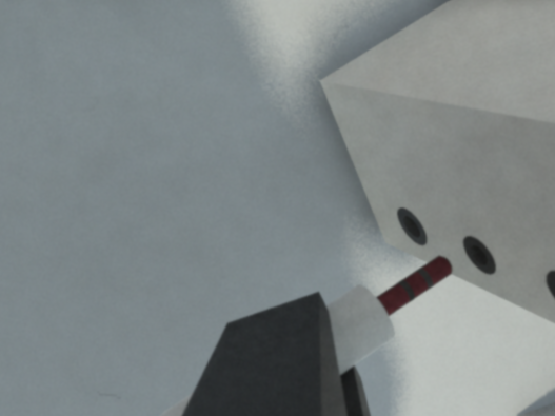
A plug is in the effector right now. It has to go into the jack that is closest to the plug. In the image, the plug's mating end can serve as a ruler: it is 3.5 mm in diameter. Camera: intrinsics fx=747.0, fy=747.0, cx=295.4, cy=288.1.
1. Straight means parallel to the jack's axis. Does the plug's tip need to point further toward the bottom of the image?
No
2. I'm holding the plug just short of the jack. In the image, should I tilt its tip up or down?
Up
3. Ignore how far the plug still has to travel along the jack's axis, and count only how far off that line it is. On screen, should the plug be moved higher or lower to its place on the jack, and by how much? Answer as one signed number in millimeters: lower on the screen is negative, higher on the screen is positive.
-1.9 mm
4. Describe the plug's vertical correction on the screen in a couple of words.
Move it down
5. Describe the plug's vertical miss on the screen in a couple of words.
Too far up
